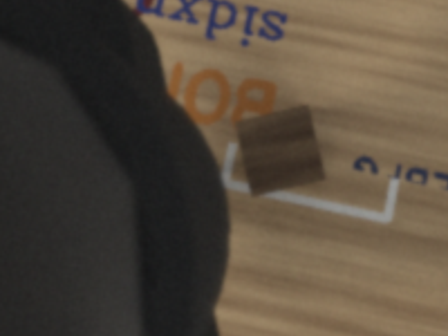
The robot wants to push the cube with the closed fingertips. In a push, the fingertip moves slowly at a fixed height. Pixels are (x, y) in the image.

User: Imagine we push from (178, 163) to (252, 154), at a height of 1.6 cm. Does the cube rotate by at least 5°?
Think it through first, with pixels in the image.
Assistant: In the image, it goes mostly right.
The center of mass is at (280, 151).
The push's line passes through the center of mass.
Pushing right, through the center of mass, slides it with almost no turn.
Answer: No.
